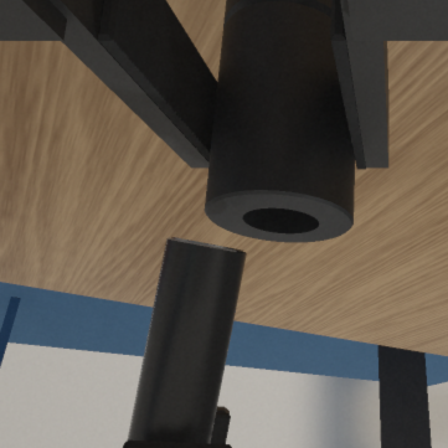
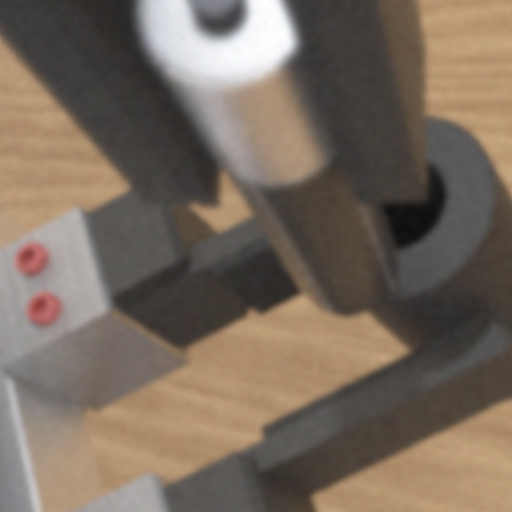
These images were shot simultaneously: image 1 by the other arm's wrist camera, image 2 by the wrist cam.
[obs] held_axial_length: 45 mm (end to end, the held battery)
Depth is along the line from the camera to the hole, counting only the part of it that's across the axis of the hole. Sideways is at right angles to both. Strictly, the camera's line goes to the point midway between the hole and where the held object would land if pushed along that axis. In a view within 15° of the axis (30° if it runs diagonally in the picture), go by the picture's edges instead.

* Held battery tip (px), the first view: [208, 243]
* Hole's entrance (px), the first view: [281, 221]
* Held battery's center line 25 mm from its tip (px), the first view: [174, 420]
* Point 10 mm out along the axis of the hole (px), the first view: [277, 284]
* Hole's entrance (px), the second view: [398, 203]
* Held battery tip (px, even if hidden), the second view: [349, 269]
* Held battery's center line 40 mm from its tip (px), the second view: [239, 42]
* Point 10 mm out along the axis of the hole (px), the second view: [359, 154]
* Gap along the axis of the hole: 0.55 cm
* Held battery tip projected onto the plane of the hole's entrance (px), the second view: [371, 291]
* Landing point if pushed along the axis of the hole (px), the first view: [212, 206]
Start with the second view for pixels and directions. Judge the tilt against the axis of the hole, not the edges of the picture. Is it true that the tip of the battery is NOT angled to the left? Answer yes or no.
no
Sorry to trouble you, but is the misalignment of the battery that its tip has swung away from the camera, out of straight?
Yes
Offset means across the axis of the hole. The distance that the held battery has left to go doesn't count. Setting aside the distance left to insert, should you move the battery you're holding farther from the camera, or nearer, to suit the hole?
Farther
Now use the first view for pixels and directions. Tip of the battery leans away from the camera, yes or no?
No
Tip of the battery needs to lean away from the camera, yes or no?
Yes
